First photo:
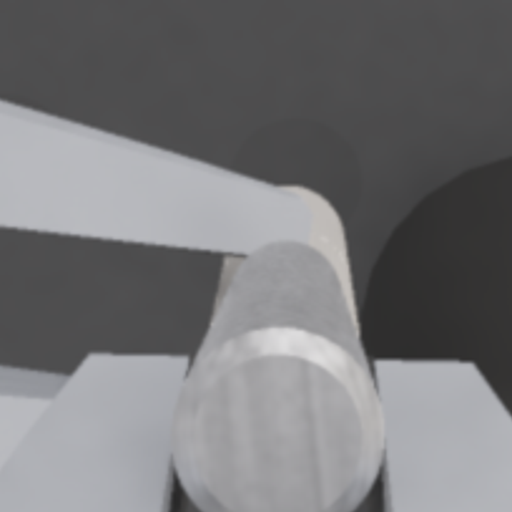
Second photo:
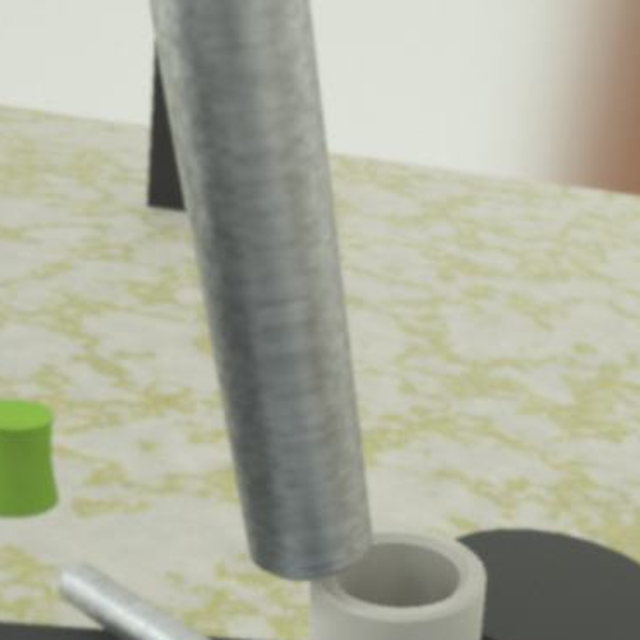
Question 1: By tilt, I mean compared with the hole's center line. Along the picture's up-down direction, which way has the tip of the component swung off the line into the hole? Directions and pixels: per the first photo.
Downward
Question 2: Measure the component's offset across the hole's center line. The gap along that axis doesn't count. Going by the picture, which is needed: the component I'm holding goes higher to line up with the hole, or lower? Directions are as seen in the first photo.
lower
